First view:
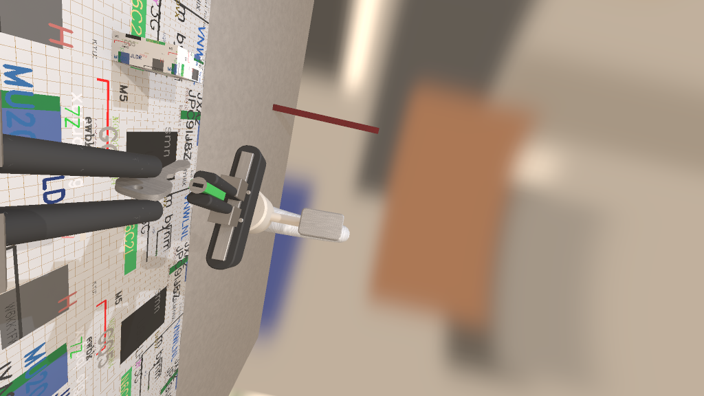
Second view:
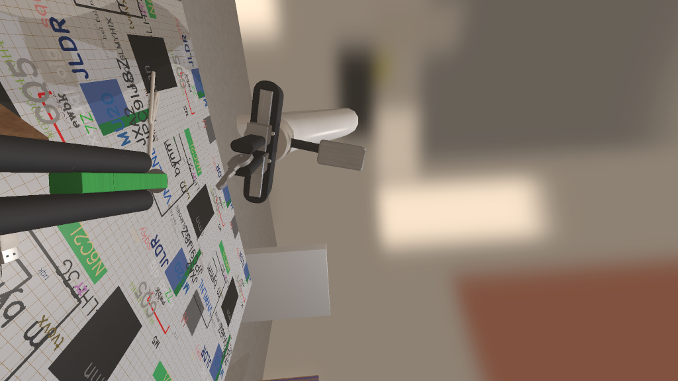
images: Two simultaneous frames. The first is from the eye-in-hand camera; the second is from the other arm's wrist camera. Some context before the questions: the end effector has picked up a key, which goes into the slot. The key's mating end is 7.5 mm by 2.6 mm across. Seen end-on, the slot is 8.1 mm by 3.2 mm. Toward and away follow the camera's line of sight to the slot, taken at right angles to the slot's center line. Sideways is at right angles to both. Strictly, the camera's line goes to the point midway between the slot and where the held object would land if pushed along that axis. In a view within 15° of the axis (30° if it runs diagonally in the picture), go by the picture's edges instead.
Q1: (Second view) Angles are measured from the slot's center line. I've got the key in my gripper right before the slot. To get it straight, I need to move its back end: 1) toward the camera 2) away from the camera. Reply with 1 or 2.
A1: 2
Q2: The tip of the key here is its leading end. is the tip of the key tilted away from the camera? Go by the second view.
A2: yes
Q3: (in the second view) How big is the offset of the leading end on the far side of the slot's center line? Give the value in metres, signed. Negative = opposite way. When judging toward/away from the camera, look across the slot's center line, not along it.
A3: -0.0108
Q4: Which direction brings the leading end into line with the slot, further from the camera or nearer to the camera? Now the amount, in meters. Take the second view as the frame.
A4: Further, 0.0108 m
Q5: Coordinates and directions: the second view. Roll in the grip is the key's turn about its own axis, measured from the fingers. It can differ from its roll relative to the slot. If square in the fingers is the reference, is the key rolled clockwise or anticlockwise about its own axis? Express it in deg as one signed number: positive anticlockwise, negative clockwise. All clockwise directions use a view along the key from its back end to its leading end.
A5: -22.3
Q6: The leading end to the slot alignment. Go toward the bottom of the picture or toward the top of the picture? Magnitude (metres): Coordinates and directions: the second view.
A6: Up, 0.0071 m
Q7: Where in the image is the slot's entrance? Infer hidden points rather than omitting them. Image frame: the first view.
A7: (198, 185)
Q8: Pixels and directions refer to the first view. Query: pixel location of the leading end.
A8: (186, 162)
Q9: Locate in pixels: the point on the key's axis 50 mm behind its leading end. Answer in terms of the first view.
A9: (133, 192)
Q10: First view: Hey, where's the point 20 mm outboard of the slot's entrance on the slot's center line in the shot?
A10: (186, 179)
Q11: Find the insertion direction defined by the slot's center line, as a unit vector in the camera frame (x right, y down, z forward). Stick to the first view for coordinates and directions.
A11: [-0.13, 0.19, 0.97]
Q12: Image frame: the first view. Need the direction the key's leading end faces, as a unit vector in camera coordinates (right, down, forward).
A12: [-0.08, -0.38, 0.92]
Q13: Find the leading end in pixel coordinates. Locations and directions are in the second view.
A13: (218, 188)
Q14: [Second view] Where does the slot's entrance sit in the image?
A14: (155, 180)
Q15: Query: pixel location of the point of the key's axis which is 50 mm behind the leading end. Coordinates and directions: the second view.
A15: (244, 155)
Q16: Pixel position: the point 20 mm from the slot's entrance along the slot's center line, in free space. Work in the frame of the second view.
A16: (179, 180)
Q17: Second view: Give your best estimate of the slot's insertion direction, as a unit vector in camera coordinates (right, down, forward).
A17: [-0.02, 0.03, -1.00]
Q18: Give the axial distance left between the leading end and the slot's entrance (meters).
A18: 0.0483 m
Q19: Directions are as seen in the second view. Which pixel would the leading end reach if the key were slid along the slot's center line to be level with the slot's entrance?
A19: (176, 192)
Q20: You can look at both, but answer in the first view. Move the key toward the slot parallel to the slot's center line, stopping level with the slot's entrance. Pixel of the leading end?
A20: (214, 180)
